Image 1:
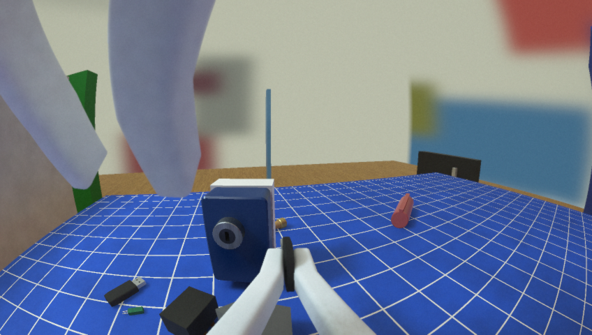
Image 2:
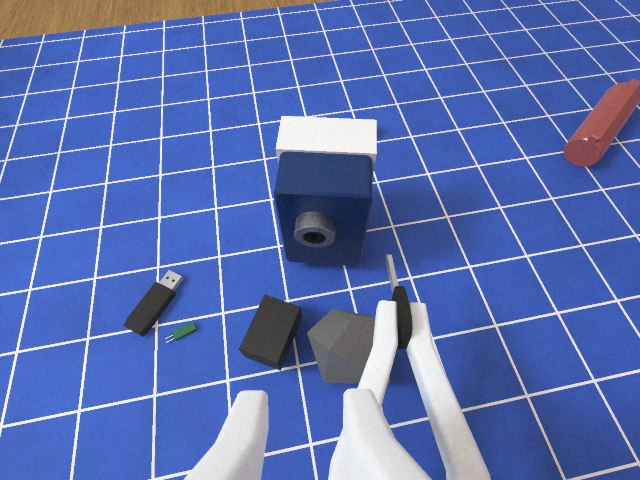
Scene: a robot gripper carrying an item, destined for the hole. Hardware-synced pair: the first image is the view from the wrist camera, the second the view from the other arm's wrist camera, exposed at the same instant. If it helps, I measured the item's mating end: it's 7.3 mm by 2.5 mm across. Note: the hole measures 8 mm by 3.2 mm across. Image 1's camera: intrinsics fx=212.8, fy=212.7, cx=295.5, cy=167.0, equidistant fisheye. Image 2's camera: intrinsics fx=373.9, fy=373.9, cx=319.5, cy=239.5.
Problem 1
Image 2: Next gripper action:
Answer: Tilt the item's back end 6 deg left and 13 deg away from the camera, pivoting on its tip. Move the item 42.2 mm left. Then slide it straight in.

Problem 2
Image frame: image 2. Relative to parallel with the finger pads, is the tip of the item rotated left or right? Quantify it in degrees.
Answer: Left, 6 deg
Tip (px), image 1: (282, 242)
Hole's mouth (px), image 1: (227, 236)
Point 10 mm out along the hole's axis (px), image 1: (223, 242)
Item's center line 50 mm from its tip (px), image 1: (289, 270)
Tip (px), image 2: (387, 255)
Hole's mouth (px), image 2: (314, 237)
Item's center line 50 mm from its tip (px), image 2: (404, 334)
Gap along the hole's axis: 9.6 mm
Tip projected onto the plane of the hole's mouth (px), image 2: (387, 240)
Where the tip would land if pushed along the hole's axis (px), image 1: (282, 236)

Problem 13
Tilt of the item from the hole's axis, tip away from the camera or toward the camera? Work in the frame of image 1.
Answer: Away

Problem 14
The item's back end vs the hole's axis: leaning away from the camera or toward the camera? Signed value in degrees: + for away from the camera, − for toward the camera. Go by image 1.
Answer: -15
